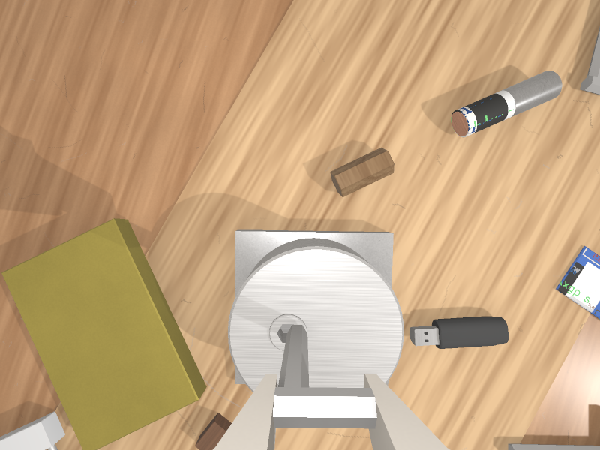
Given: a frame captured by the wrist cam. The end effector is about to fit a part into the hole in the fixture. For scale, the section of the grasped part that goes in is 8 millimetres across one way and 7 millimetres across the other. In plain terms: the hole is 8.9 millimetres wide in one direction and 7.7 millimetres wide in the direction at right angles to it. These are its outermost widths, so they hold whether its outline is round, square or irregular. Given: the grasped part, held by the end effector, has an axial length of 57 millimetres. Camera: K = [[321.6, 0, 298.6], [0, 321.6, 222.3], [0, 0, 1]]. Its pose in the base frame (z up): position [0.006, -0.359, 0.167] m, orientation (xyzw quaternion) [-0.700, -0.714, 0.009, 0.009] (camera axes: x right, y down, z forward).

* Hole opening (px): (288, 333)
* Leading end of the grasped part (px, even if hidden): (297, 333)
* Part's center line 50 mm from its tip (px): (292, 400)
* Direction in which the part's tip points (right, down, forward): [0.02, 0.02, 1.00]
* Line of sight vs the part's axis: 18 degrees
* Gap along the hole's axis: 2.0 mm
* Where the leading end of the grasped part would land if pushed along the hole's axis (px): (297, 331)
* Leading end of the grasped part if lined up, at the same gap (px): (287, 335)
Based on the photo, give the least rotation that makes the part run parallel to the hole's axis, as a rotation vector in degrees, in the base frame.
[-1, 5, 0]
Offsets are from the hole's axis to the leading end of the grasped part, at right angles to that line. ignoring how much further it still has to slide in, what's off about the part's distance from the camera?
it's too close
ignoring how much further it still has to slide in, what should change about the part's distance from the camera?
make it farther
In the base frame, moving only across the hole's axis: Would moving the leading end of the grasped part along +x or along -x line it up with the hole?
+x
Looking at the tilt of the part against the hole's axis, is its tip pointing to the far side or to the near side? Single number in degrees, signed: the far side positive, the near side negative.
5
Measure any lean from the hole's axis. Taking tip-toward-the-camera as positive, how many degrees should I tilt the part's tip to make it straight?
5 degrees
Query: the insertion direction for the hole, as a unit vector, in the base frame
[-0.09, 0.00, -1.00]
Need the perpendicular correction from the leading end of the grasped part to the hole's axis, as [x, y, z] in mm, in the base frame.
[1.0, -3.7, -0.1]
